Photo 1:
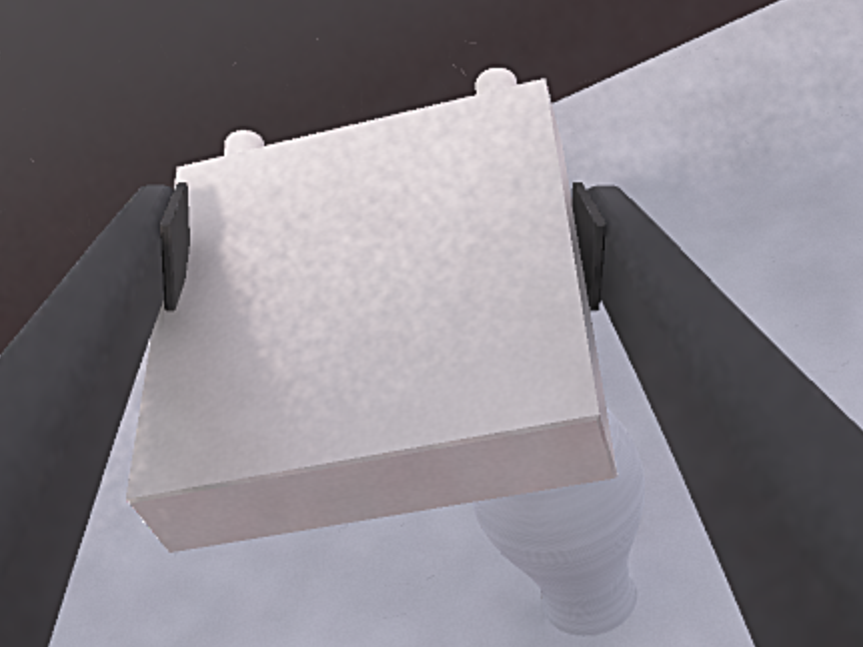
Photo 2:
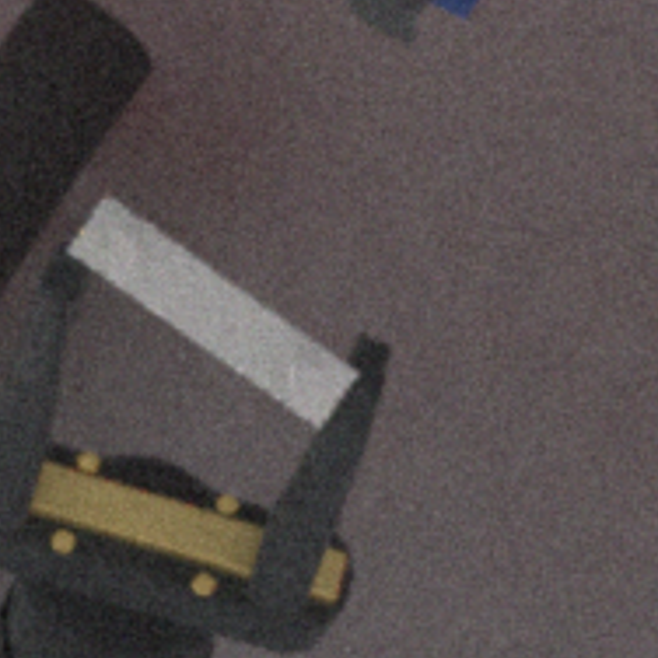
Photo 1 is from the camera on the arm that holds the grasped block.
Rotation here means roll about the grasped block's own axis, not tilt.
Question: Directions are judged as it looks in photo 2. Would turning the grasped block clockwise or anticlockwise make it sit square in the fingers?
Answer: Anticlockwise
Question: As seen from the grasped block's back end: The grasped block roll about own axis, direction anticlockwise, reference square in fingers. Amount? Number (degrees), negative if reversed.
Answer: 18
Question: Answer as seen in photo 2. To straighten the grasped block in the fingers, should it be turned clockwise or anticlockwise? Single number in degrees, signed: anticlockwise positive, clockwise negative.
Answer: 18
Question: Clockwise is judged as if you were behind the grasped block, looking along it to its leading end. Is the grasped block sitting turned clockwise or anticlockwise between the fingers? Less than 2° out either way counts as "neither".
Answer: Anticlockwise
